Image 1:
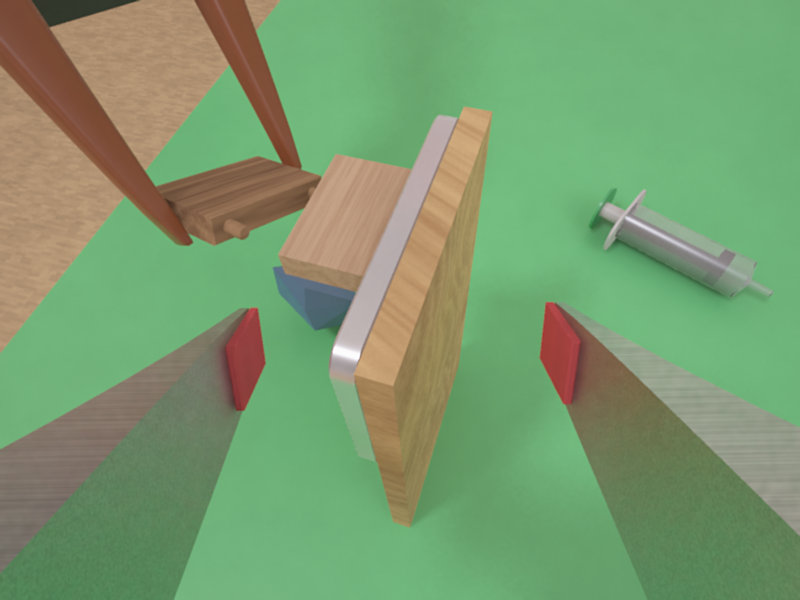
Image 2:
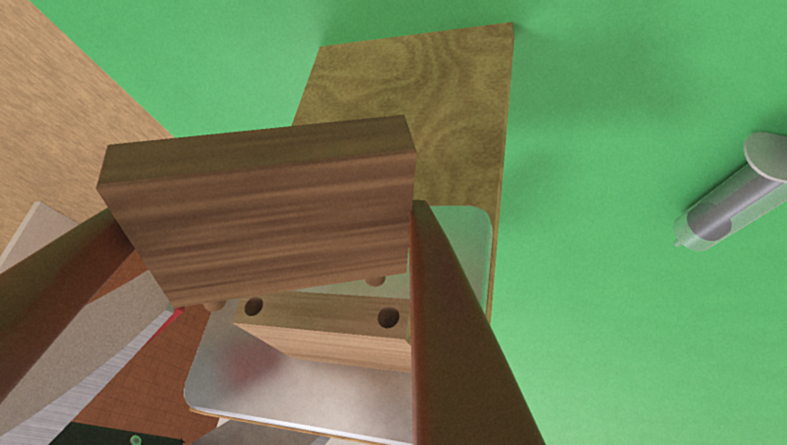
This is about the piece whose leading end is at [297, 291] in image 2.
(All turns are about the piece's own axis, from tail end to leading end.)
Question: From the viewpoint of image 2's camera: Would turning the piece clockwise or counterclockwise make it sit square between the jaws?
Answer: clockwise

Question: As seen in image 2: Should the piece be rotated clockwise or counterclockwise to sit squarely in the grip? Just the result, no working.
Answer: clockwise

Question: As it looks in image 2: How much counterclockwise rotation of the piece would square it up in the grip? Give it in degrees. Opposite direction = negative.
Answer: -13
